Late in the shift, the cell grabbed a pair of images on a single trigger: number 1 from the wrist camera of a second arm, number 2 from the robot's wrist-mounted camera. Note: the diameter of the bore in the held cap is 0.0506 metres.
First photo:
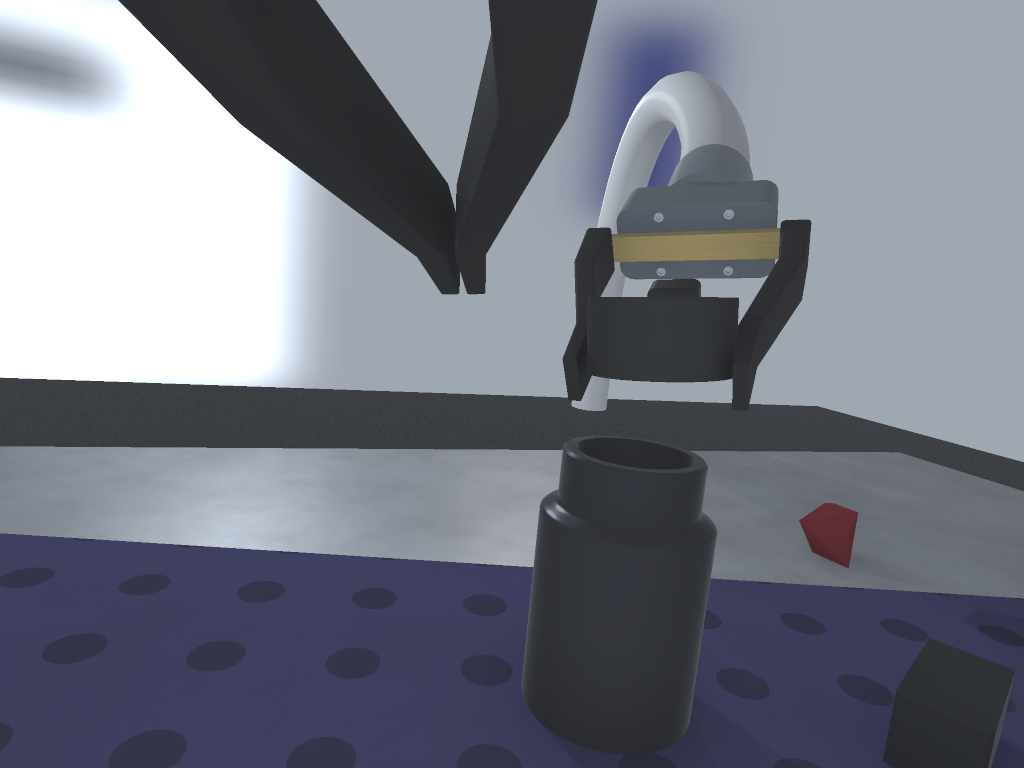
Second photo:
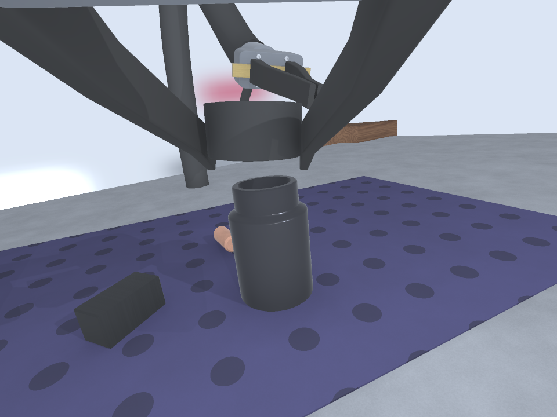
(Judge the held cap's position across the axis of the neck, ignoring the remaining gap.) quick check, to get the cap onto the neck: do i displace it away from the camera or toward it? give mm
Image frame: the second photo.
away from the camera, 32.4 mm

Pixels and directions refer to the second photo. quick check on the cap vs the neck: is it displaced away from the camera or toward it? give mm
toward the camera, 32.4 mm

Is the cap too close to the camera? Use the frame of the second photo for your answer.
Yes.

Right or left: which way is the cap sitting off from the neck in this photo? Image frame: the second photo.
left

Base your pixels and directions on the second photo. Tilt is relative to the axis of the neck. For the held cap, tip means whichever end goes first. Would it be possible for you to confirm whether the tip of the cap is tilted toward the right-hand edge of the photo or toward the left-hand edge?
It is tilted toward the left-hand edge.

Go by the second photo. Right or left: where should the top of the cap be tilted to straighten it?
left
